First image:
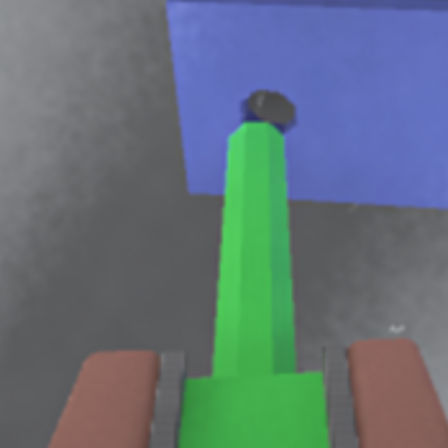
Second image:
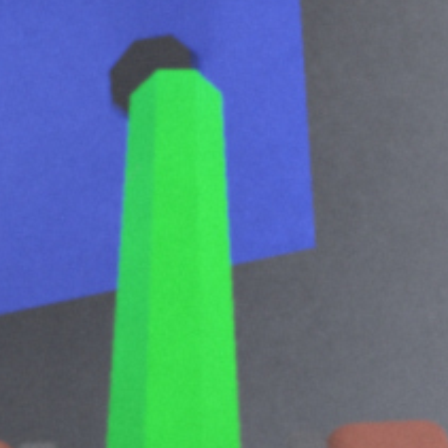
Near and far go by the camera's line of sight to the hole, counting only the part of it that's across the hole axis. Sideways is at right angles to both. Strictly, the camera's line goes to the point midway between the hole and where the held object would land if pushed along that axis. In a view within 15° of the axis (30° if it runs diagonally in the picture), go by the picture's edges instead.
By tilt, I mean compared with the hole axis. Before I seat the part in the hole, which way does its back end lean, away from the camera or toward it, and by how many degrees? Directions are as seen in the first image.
Toward the camera, by 13 degrees.
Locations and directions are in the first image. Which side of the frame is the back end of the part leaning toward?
Right
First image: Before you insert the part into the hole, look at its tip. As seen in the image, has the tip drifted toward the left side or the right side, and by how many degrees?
The left side, 10 degrees
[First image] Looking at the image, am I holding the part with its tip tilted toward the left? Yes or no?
Yes
